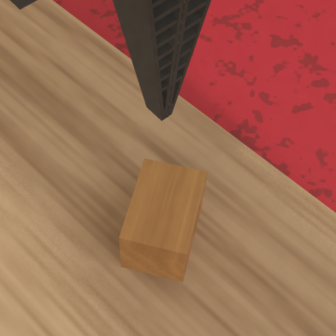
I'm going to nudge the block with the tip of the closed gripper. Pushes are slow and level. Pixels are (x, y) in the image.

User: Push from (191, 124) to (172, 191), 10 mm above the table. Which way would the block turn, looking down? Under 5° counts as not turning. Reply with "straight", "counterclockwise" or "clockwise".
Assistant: straight

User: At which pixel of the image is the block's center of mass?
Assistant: (163, 220)

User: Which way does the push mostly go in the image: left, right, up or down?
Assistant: down
